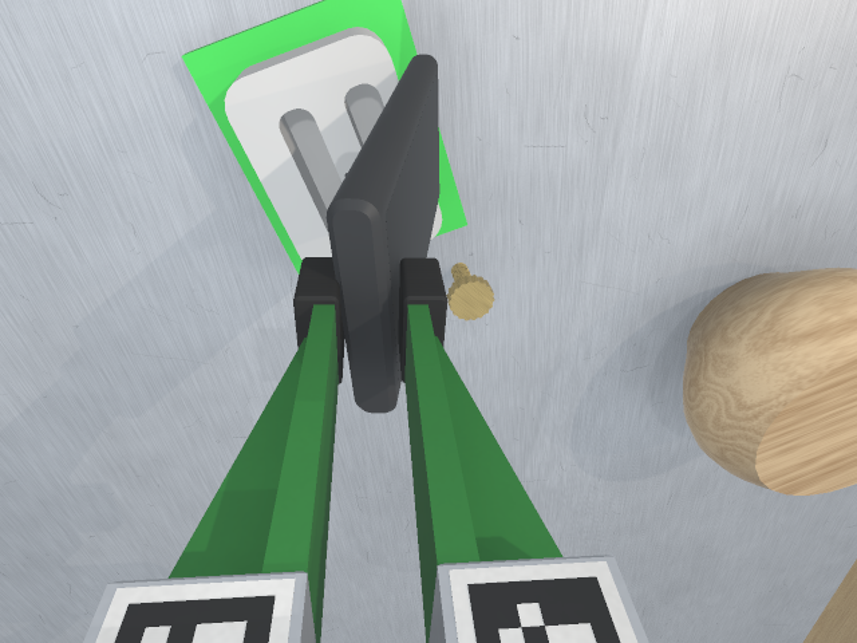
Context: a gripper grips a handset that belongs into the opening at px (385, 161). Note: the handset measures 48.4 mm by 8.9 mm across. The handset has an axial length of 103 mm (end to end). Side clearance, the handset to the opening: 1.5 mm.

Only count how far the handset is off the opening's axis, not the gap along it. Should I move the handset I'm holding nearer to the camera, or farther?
I should move it farther.

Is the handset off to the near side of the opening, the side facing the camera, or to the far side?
near

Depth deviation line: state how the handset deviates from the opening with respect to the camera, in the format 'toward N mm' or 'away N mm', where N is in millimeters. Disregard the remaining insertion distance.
toward 4.4 mm

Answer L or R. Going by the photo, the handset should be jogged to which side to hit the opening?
L

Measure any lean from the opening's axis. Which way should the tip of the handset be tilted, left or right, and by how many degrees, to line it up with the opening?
Left, 15 degrees

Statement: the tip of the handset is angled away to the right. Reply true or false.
true

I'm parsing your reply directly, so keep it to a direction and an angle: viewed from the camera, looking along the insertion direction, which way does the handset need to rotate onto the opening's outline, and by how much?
counterclockwise 16°

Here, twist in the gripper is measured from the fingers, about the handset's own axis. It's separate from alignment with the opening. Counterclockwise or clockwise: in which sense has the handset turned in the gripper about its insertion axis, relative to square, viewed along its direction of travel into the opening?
Counterclockwise

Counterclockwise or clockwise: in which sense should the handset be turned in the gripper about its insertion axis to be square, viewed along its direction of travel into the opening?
Clockwise

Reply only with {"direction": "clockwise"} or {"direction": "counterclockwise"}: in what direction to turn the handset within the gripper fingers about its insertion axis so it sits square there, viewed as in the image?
{"direction": "clockwise"}
